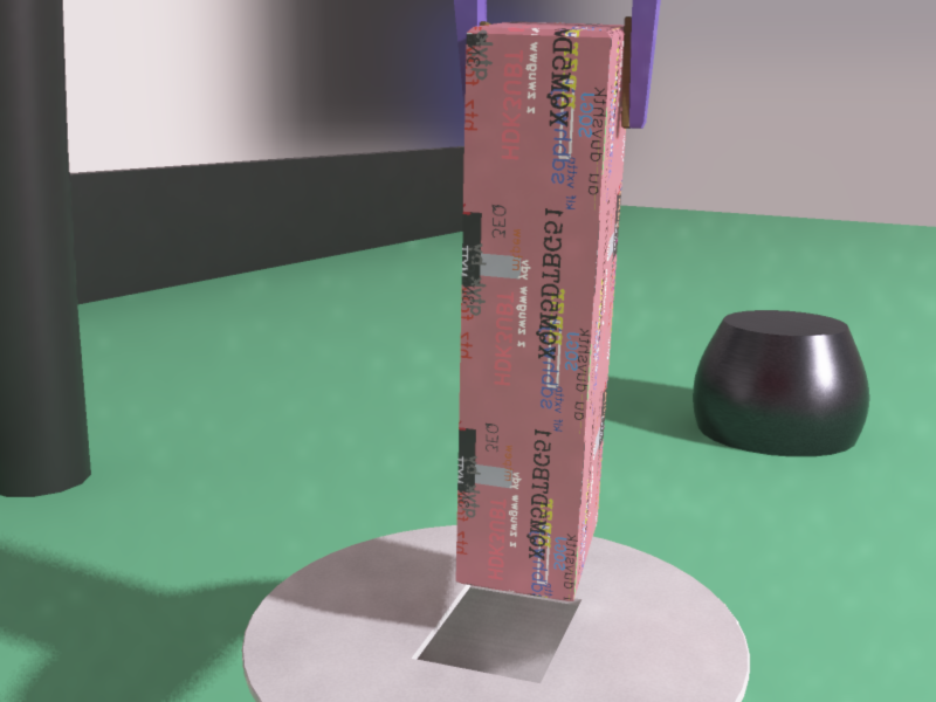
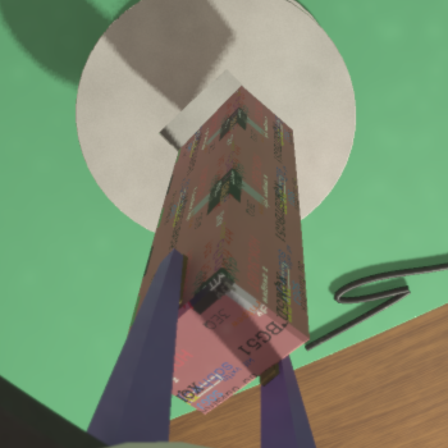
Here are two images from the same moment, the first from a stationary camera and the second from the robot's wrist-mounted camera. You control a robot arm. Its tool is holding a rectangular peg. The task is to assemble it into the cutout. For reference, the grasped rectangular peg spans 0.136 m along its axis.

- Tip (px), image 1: (530, 553)
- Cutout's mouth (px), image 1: (501, 627)
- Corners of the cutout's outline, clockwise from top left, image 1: (469, 580), (582, 599), (540, 683), (411, 658)
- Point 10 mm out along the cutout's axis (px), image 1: (502, 593)
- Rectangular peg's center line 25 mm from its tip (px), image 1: (534, 470)
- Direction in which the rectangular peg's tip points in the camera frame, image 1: [-0.02, 0.94, 0.34]
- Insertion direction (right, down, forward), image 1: [-0.01, 0.97, 0.24]
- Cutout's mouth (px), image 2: (217, 126)
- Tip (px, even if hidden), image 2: (235, 138)
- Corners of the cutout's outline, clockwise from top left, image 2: (158, 133), (226, 68), (276, 120), (208, 180)
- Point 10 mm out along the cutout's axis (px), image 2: (216, 132)
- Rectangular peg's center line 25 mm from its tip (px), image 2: (232, 163)
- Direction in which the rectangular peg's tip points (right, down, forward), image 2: [0.05, -0.61, 0.79]
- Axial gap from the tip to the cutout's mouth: 20 mm
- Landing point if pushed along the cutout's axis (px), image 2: (235, 125)
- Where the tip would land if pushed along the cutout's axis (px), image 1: (528, 619)

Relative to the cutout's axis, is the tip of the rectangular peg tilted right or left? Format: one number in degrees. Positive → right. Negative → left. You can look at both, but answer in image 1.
-1.2

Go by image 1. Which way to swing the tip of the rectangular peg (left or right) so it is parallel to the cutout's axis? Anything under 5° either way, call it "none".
none

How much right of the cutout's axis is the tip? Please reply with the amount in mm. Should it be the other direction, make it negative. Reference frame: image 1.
7

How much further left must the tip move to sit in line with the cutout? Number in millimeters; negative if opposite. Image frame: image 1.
7

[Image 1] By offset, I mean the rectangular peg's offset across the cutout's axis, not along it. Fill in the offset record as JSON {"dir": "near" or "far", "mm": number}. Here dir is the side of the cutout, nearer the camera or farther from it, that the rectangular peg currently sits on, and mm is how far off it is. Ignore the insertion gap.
{"dir": "far", "mm": 5}

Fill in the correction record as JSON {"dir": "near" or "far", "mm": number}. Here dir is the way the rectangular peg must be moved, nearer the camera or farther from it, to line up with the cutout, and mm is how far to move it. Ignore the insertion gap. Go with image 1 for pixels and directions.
{"dir": "near", "mm": 5}

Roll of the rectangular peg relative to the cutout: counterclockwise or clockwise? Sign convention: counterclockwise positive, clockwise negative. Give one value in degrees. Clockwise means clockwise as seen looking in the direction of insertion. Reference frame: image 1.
4.4

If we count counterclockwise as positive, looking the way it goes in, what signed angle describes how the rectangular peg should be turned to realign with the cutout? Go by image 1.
-4.4°

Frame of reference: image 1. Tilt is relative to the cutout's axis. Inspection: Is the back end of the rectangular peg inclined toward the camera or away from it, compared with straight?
The back end is inclined 5.7° toward the camera.

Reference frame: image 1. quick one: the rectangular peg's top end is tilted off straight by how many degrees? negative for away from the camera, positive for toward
+5.7°

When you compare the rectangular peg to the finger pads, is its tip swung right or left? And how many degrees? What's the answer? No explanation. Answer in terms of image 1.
3.4° left

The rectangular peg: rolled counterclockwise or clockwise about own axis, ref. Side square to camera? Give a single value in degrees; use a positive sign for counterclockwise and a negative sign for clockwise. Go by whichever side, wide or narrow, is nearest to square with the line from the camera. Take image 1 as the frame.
-10.1

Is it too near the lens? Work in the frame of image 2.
Yes
